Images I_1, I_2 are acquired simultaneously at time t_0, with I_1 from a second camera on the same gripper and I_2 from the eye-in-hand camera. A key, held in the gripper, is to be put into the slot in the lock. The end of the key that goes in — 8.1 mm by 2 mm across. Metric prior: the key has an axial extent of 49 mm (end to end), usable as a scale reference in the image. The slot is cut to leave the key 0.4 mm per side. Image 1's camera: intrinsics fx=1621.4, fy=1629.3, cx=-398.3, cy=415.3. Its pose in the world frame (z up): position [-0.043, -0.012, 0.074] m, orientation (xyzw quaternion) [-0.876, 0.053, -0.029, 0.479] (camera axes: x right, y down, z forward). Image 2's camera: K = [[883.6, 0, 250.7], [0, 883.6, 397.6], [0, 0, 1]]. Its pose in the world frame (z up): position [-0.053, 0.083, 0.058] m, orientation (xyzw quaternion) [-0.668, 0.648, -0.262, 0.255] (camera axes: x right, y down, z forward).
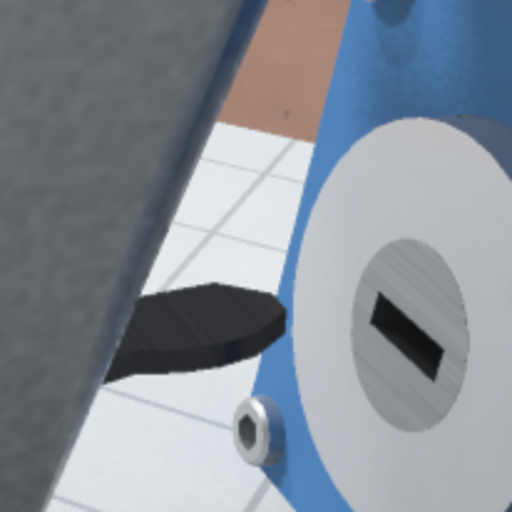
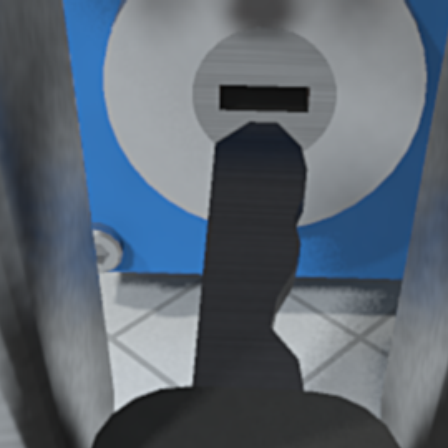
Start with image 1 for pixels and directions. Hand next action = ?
Swing the key's rear end 6.8 deg toward the top of the picture and 5.5 deg to the near side, pivoting on its leading end. Shift the key 2.2 mm toward the bottom of the picture and 1.2 mm to the far side. Then slide it straight in.
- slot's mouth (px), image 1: (406, 335)
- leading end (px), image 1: (278, 313)
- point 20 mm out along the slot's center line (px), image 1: (144, 353)
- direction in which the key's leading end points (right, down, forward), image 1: [0.98, -0.18, 0.01]
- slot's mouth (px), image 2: (264, 98)
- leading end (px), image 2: (263, 131)
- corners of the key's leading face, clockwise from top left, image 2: (249, 121), (277, 122), (276, 141), (249, 140)
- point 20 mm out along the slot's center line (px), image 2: (262, 221)
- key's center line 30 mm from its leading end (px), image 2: (249, 420)
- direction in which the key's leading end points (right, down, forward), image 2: [0.04, -0.83, 0.56]
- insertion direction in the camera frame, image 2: [0.02, -0.73, 0.68]
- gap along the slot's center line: 10.4 mm
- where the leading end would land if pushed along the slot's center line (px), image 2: (264, 73)
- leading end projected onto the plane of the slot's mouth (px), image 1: (415, 304)
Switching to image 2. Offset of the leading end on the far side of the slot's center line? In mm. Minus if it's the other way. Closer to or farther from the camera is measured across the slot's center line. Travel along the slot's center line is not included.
-2.5
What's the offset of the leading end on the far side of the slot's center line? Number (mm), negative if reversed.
-2.5
